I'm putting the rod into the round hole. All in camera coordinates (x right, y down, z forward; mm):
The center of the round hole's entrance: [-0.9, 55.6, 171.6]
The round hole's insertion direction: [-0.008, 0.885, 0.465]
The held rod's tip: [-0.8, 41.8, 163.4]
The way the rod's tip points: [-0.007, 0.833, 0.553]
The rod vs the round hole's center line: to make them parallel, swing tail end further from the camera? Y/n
yes
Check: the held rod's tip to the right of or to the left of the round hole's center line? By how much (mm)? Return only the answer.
0.0 mm
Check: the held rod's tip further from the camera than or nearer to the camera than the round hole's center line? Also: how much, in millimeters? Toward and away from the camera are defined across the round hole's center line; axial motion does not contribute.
0.9 mm nearer
